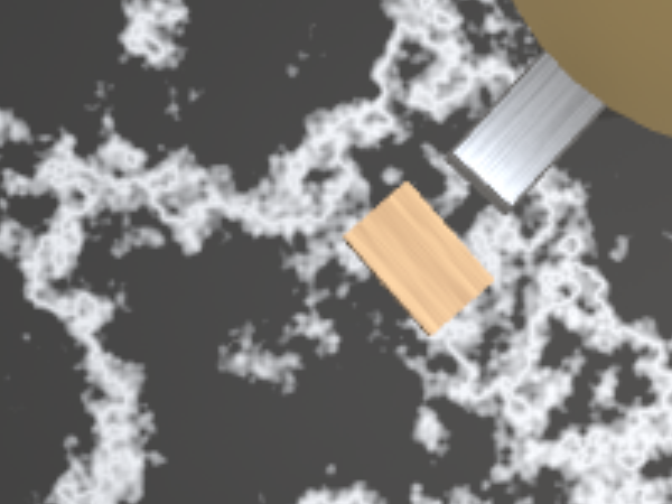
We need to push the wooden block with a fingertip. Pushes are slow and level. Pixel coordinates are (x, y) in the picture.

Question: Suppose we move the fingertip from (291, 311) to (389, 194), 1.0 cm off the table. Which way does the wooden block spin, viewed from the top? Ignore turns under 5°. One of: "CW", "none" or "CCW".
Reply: CW
